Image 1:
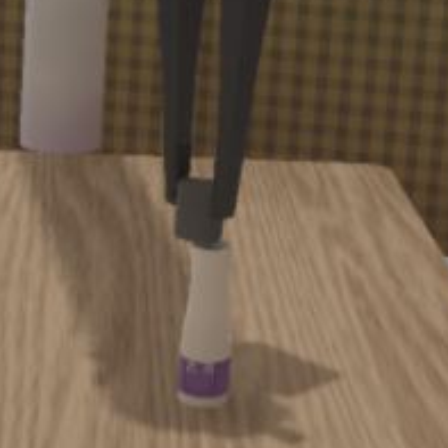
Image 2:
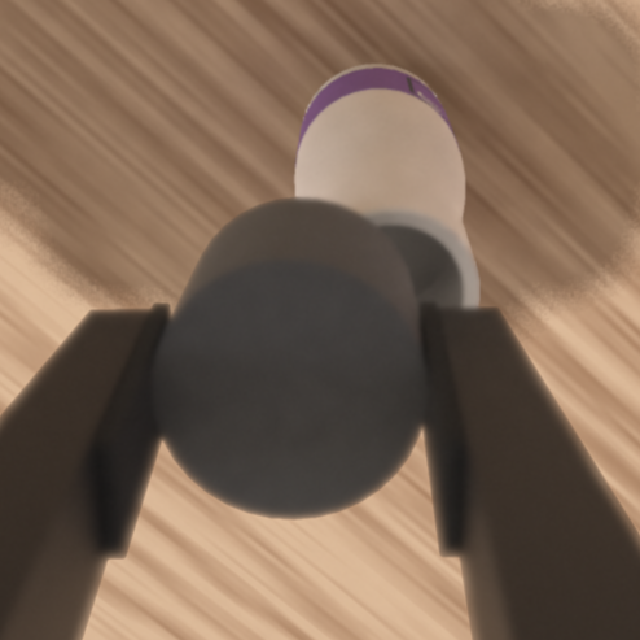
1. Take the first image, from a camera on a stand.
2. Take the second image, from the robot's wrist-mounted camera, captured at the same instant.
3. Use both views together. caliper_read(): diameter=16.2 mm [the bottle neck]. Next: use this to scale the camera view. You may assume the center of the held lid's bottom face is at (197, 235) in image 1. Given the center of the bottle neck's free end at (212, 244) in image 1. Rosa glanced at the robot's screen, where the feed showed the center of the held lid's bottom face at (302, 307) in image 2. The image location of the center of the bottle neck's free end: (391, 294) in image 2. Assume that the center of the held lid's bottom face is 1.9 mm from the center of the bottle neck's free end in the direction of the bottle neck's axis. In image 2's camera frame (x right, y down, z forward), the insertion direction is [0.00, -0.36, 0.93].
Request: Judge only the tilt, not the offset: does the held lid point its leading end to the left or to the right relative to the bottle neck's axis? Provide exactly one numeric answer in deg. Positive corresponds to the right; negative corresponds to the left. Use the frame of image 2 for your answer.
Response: 1
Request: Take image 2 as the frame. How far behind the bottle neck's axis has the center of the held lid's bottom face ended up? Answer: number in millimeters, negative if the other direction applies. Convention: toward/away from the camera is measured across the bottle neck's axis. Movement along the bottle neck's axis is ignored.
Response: 1
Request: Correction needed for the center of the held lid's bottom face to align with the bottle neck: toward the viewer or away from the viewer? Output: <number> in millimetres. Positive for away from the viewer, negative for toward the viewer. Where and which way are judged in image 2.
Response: -1
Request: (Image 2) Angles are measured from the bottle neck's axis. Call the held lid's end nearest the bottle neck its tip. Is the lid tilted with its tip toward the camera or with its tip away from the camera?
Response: It's tilted 3° with its tip away from the camera.
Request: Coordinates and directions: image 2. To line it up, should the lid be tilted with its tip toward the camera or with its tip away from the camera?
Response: Tilt it 3° with its tip toward the camera.
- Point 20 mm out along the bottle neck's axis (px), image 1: (215, 198)
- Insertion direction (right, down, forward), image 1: [-0.07, 0.98, 0.17]
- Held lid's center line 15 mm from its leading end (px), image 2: (294, 361)
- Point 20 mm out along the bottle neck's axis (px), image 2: (400, 380)
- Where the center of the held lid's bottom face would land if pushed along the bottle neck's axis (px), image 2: (302, 300)
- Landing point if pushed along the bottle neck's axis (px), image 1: (197, 240)
